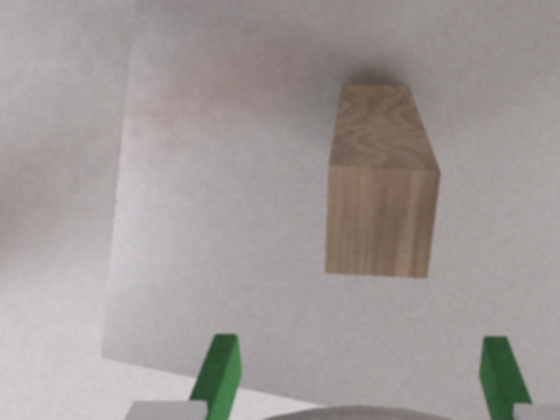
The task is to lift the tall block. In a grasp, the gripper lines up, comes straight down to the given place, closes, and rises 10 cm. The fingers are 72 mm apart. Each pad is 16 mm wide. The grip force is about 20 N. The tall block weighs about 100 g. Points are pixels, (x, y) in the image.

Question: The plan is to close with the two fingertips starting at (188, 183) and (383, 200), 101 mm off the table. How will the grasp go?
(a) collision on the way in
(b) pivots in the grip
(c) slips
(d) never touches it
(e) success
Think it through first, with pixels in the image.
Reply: Way in: a finger hits the tall block at (406, 214).
Answer: a
